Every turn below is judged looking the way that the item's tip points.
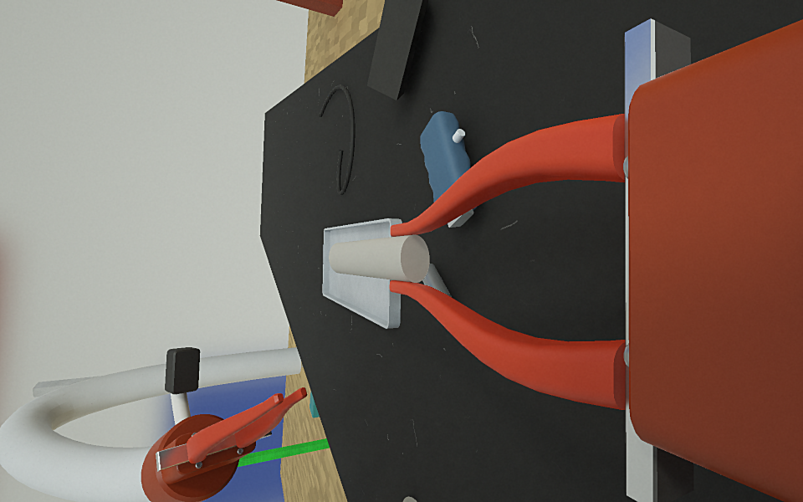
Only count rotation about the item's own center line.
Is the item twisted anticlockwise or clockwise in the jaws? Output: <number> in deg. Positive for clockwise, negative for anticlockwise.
-4
